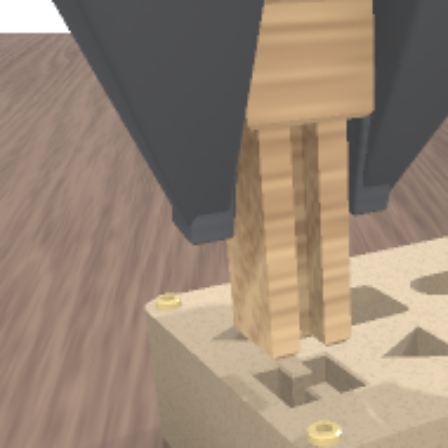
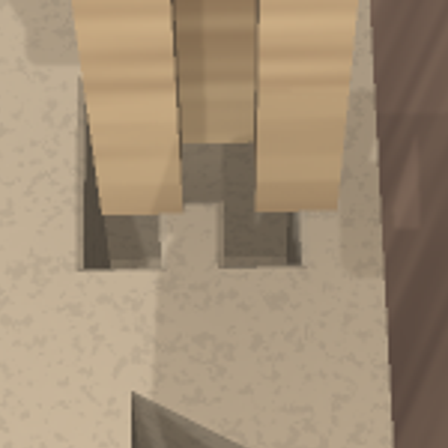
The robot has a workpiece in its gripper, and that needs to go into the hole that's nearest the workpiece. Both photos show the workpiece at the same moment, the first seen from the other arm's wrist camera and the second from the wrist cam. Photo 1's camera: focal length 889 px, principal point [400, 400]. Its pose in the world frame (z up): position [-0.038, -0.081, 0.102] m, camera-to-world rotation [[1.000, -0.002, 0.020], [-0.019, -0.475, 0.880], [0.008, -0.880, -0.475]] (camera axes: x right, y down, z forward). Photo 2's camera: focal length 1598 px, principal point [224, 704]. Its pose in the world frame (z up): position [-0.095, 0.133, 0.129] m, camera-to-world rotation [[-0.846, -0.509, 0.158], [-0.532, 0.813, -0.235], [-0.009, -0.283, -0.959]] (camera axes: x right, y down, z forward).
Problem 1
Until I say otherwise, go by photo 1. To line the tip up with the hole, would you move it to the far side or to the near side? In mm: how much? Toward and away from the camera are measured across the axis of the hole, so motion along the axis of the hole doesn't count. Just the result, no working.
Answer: near side, 0.9 mm

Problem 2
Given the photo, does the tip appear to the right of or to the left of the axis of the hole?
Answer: left

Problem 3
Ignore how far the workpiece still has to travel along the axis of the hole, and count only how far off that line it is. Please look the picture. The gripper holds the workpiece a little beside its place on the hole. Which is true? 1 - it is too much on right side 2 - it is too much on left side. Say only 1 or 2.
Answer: 2

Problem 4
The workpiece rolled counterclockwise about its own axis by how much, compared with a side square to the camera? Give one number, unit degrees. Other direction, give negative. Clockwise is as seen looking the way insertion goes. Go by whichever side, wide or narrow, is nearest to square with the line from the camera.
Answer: 27
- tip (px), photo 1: [292, 337]
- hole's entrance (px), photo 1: [309, 378]
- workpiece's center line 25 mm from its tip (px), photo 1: [285, 208]
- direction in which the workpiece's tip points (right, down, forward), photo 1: [-0.01, 0.88, 0.48]
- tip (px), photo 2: [217, 122]
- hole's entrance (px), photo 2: [191, 168]
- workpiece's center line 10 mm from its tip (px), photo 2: [215, 25]
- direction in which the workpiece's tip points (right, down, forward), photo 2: [0.01, 0.28, 0.96]
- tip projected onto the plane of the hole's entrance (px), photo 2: [219, 191]
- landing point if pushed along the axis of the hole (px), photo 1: [294, 376]

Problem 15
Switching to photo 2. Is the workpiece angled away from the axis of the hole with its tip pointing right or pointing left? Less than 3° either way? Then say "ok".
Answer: ok

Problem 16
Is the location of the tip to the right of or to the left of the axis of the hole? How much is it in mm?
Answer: right, 2.1 mm

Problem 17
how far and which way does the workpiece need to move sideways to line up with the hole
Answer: 2.1 mm left
